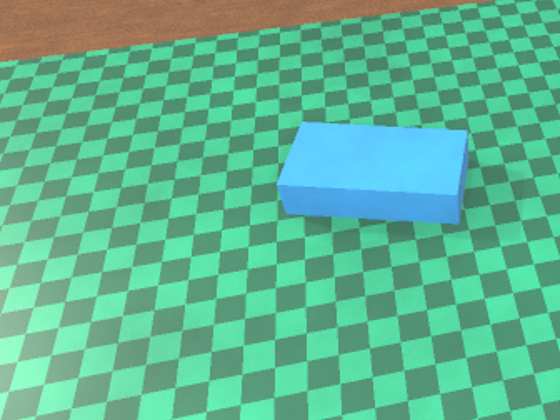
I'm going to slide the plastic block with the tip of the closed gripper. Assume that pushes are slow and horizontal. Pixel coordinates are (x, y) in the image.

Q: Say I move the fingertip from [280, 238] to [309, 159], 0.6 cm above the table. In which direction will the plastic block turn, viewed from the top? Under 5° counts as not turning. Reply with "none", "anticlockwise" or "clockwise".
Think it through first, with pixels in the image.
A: In the image, it goes mostly up.
The center of mass is at [378, 171]. Projected to the push's height, it's at [379, 179].
The push's line passes left of the center of mass.
Pushing up, left of the center of mass, turns it clockwise.
Answer: clockwise
